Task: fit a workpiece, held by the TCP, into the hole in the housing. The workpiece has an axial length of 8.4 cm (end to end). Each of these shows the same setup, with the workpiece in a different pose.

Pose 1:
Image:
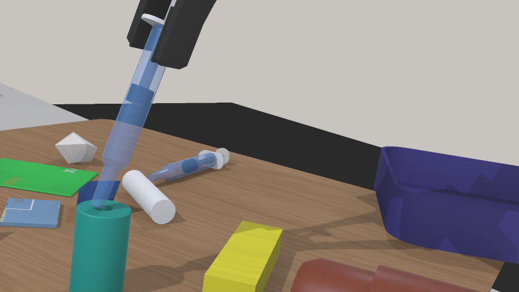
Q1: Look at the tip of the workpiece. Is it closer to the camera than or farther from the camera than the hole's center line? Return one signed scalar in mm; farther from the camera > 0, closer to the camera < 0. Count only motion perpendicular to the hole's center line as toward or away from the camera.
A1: -1.9
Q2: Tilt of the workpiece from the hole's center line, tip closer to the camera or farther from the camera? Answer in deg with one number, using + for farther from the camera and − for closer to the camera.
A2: -14
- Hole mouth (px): (104, 208)

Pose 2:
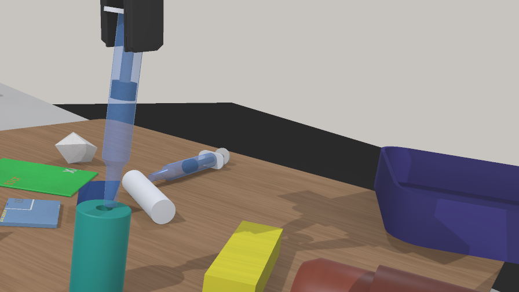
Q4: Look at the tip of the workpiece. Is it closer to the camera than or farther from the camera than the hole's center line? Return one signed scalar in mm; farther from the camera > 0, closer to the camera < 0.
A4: 2.3
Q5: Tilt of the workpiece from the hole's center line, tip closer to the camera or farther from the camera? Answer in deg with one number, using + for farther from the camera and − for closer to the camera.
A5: -2
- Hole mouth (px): (104, 208)

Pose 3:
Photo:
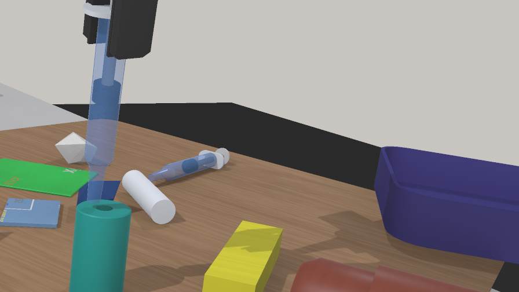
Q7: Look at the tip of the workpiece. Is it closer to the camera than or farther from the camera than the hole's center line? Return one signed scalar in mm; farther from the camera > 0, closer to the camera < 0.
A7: -0.2
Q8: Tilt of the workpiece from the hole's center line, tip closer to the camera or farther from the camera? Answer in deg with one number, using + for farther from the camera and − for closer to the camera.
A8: 14
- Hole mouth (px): (104, 208)

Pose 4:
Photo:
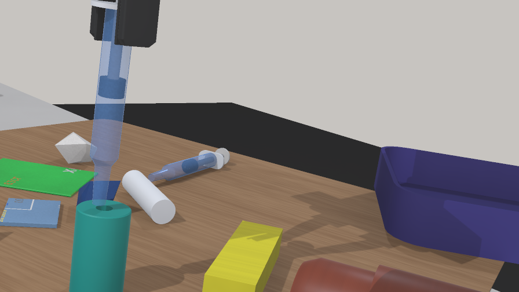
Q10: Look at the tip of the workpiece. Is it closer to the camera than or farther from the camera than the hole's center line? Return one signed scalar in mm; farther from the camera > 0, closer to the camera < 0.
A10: -1.4
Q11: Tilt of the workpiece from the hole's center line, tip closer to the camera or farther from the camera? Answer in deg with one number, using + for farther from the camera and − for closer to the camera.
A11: 3
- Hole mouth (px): (104, 208)

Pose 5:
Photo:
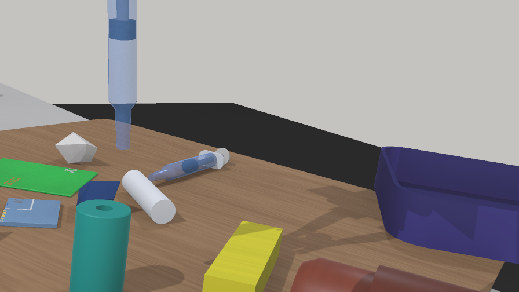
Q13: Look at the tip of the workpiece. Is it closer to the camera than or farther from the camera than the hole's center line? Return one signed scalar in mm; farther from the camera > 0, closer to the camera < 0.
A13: 2.9
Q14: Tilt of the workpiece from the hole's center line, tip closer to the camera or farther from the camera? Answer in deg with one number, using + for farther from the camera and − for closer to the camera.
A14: 5
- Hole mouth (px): (104, 208)

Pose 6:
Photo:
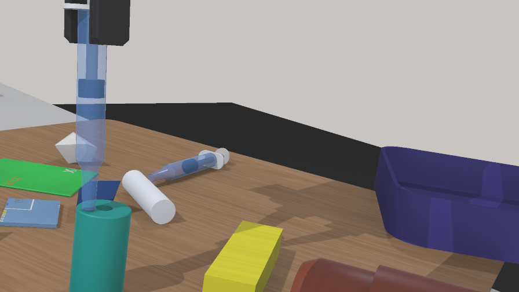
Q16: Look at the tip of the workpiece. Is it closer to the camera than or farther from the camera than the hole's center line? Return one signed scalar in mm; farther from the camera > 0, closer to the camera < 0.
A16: -3.1
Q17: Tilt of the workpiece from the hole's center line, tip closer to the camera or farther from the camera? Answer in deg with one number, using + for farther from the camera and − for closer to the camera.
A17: -6
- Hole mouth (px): (104, 208)

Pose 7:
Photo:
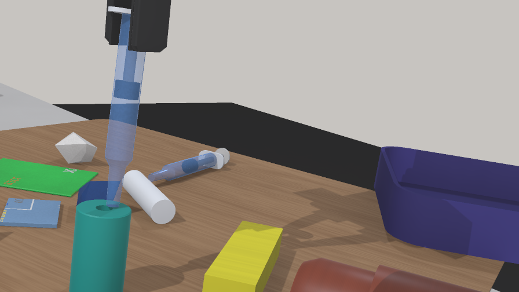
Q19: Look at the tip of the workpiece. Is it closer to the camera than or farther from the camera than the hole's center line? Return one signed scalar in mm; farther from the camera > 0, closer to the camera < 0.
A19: 1.8
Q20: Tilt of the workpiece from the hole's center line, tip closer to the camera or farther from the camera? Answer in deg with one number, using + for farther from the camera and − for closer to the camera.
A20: -6
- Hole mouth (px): (104, 208)

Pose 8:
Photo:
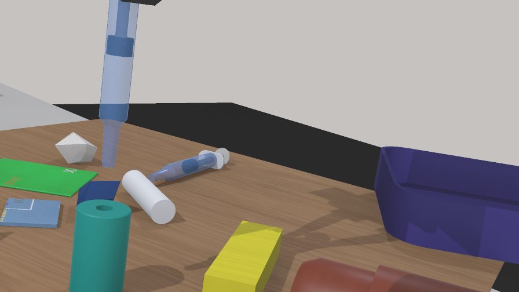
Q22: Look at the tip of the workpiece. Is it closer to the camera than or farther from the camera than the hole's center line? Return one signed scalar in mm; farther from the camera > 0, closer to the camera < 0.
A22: 0.0
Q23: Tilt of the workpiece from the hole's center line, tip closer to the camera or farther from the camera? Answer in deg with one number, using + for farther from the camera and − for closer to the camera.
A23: 0
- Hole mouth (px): (104, 208)
